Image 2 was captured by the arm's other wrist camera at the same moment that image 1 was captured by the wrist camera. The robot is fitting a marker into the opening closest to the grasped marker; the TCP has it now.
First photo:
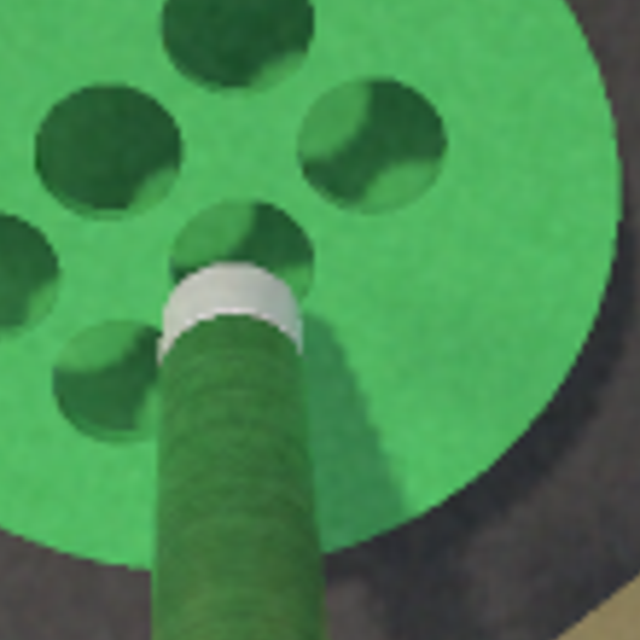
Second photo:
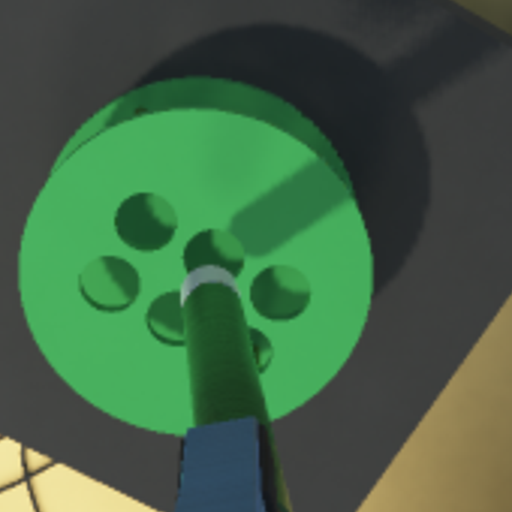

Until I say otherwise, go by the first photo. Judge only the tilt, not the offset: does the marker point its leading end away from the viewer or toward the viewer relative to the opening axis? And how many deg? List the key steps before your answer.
If it were straight, the marker would be seen about 21° from end-on
It's seen about 27° from end-on
Its tail end leans 27 - 21 = 6° away from the viewer, so its leading end points toward the viewer
Answer: 6 degrees toward

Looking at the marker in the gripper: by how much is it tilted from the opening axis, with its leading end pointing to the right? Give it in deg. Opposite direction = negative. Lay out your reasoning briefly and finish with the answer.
Leading end at [231, 320]
50 mm back along its center line: [237, 547]
If it were straight, that would be at [217, 506]
The difference has a component of 22.4 px to the right
At about 10.3 px/mm, that's 22.4 / 10.3 = 2.2 mm
Its tail end leans asin(2.2 / 50) = 3° that way, so its leading end points to the left
Answer: -3

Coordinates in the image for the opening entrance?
[242, 266]

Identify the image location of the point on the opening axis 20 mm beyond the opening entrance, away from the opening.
[238, 320]

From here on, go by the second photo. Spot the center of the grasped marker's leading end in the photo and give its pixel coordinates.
[209, 291]

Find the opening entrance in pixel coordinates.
[213, 258]

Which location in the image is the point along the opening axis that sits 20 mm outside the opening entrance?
[212, 284]

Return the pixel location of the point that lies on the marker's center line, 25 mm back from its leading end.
[214, 324]

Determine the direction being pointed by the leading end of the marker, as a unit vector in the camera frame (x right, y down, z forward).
[-0.07, -0.26, 0.96]

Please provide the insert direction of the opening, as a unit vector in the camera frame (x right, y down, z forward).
[0.01, -0.32, 0.95]

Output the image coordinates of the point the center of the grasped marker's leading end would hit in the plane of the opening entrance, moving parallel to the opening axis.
[210, 261]

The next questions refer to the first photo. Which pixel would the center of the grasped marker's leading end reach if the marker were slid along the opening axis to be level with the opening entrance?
[236, 258]
